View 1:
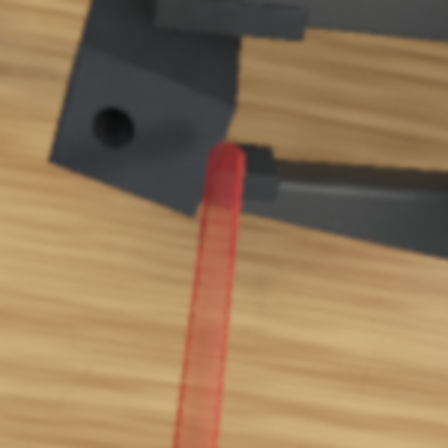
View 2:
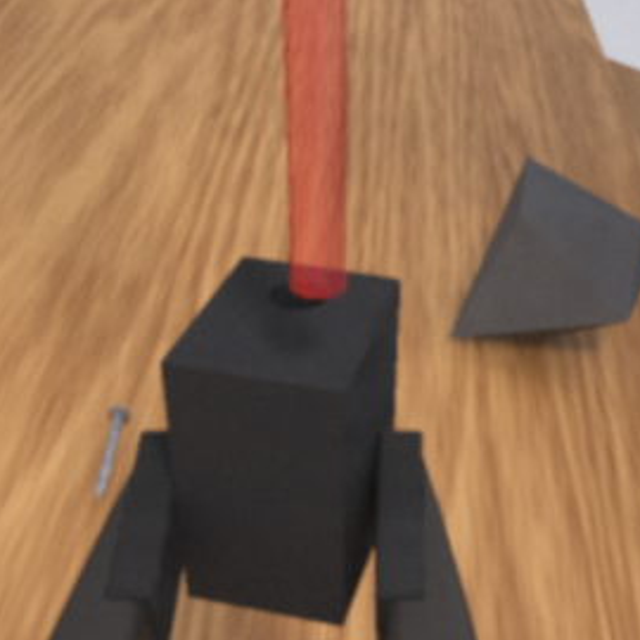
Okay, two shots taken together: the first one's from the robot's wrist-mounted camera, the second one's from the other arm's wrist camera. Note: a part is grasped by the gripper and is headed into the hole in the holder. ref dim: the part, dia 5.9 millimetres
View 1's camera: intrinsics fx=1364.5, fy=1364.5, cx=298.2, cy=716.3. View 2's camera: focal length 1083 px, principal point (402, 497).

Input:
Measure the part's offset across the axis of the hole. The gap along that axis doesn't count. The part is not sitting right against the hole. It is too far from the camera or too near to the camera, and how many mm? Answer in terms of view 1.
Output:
Too near to the camera, by 4.4 mm.

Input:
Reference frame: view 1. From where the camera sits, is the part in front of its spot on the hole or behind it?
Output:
in front

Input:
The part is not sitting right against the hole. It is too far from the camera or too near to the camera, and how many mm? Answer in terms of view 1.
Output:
Too near to the camera, by 4.4 mm.

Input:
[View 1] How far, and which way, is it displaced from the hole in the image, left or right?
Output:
19.8 mm right

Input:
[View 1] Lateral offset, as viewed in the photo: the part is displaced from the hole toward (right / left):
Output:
Right
